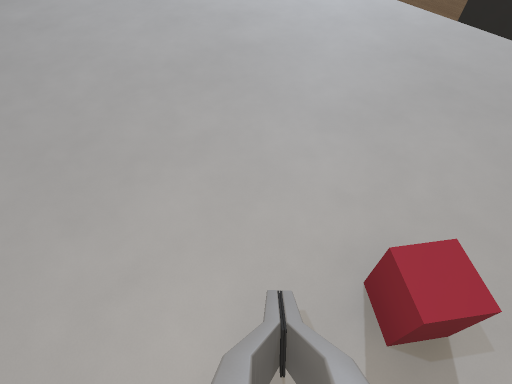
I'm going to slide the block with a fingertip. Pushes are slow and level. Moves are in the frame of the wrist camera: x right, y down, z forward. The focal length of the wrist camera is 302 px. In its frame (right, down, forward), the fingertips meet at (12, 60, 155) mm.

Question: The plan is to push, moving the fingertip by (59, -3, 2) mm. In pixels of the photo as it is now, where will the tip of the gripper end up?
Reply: (391, 301)

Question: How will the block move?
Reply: It slides along with almost no turn.
